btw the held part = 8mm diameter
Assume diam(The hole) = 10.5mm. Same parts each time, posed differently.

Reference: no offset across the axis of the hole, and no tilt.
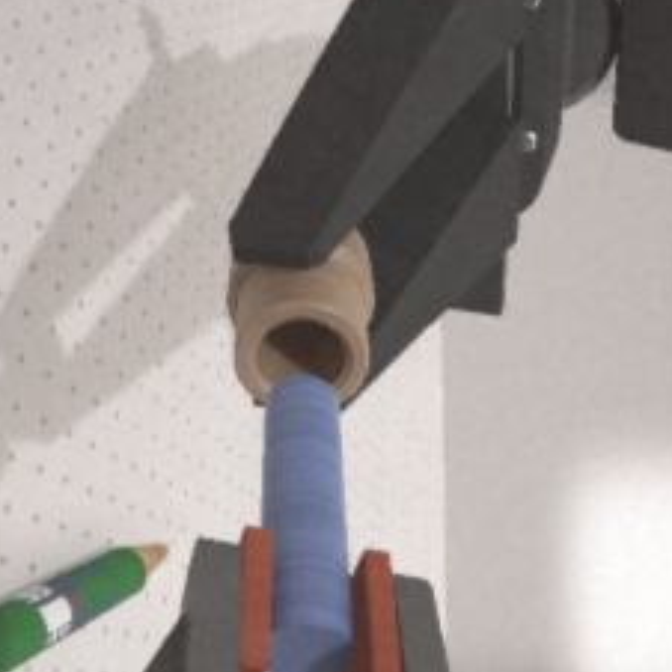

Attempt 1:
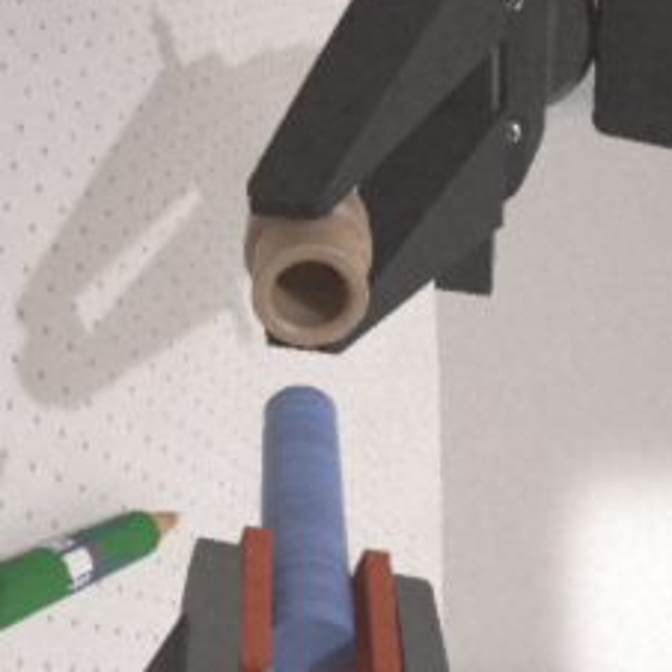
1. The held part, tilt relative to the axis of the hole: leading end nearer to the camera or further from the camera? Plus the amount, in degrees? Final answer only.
Further, 2.0°
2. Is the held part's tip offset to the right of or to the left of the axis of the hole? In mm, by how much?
Left, 1.5 mm
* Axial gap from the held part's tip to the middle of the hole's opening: 27.8 mm

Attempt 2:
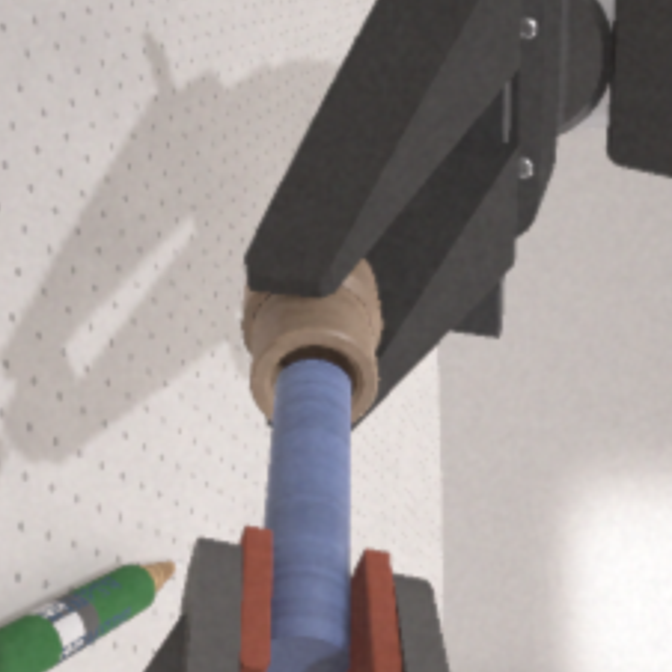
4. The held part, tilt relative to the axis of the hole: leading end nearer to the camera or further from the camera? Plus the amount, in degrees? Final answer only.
Nearer, 6.9°
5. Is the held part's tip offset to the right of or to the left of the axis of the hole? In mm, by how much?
Left, 0.1 mm
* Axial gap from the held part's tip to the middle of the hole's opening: 12.2 mm
